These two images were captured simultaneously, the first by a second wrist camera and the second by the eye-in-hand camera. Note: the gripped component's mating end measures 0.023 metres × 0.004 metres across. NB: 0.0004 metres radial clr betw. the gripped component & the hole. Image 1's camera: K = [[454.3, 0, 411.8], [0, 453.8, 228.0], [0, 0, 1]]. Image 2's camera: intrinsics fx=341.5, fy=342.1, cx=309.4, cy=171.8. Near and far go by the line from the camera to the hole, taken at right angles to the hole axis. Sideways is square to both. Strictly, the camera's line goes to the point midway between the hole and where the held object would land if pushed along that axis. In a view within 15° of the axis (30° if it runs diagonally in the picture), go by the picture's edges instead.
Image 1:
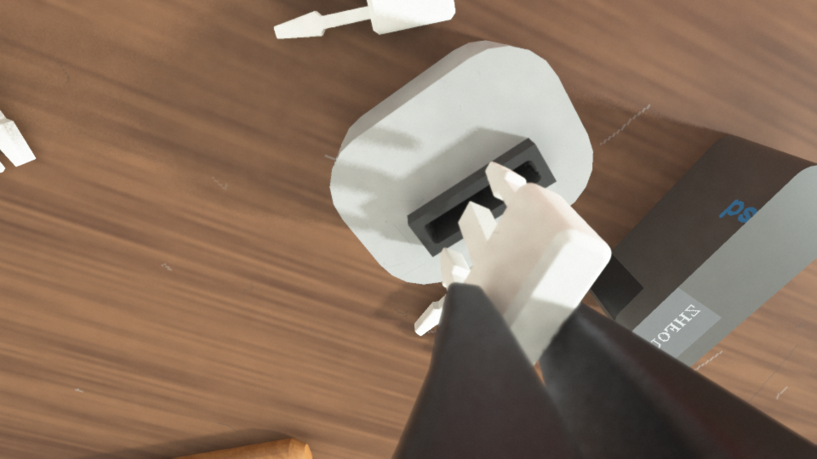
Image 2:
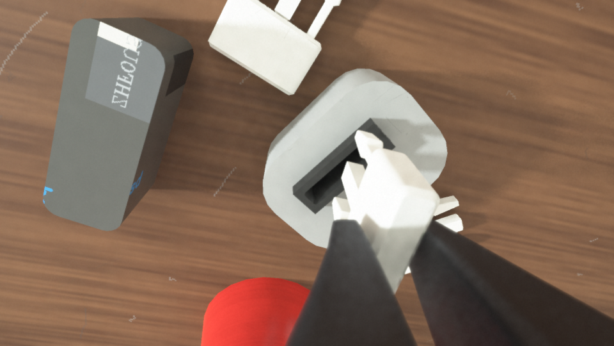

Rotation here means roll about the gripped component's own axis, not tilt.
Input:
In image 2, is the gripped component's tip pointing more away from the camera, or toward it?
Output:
Away
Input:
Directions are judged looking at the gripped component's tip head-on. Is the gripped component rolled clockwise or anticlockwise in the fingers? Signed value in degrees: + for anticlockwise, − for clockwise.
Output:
+13.3
